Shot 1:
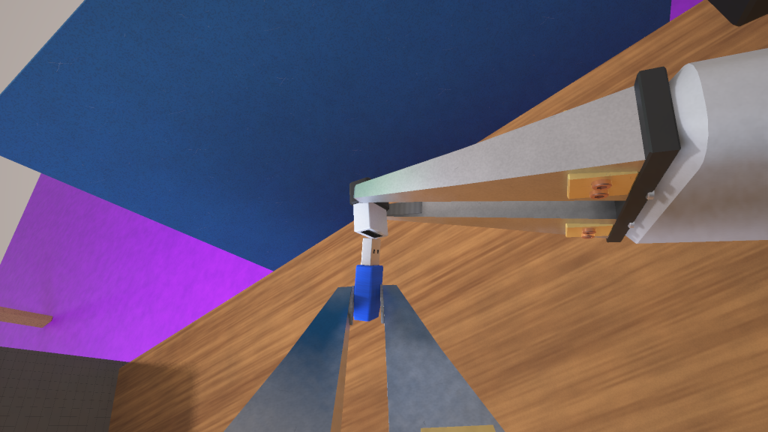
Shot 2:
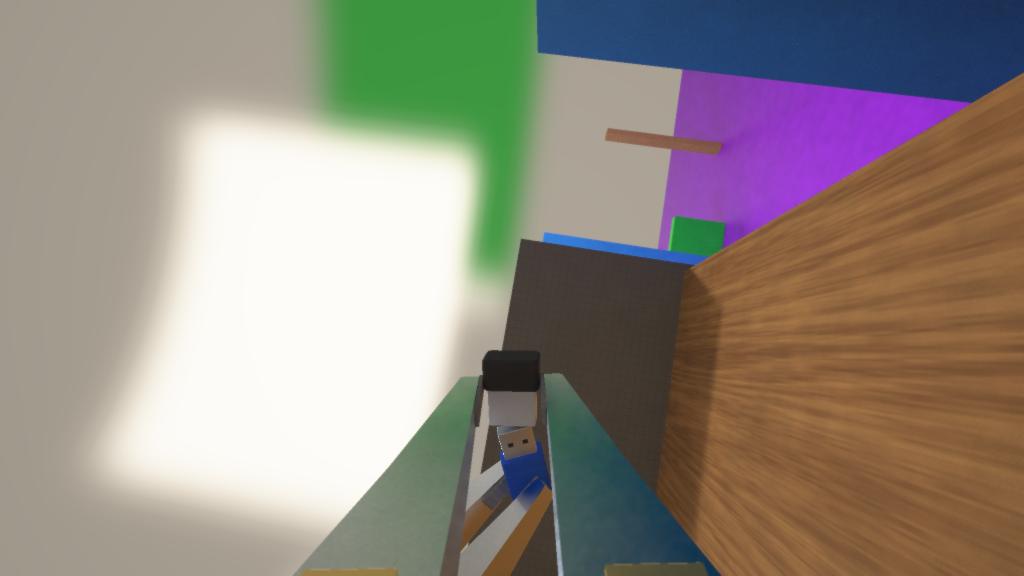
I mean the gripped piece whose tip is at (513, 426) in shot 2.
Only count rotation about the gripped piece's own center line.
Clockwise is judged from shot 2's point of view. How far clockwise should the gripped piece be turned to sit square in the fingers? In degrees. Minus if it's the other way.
-19

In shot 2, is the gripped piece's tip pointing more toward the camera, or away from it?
Toward

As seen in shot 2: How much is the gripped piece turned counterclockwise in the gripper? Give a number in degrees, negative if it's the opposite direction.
-19

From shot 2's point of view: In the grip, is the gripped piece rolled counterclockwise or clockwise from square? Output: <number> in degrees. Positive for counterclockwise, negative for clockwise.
-19
